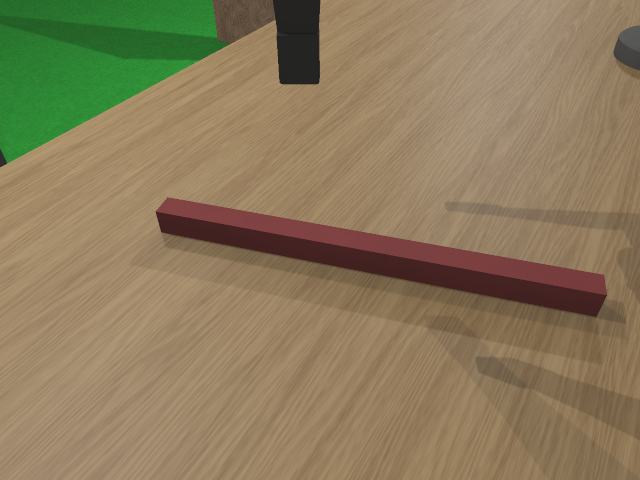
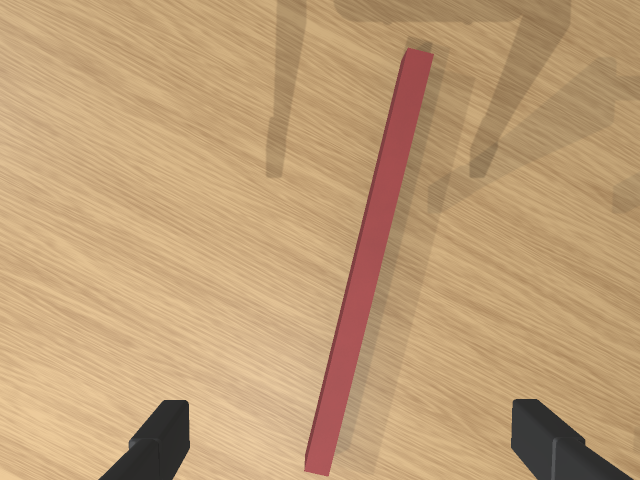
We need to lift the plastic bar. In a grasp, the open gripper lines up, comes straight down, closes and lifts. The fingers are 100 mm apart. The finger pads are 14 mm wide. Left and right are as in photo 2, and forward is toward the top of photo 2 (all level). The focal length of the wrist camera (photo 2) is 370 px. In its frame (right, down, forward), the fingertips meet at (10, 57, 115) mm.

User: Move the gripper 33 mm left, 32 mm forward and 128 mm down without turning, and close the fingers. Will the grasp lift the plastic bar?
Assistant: No.

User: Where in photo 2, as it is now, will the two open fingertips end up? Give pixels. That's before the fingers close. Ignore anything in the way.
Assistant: (205, 266) and (359, 266)

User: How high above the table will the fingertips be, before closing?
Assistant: 7 mm

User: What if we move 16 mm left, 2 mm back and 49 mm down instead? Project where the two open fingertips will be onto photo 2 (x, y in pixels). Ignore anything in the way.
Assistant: (192, 366) and (417, 366)

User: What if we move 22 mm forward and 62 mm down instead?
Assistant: (234, 307) and (444, 307)

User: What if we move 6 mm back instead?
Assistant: (190, 444) and (510, 443)

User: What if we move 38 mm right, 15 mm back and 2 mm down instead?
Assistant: (313, 466) and (626, 464)
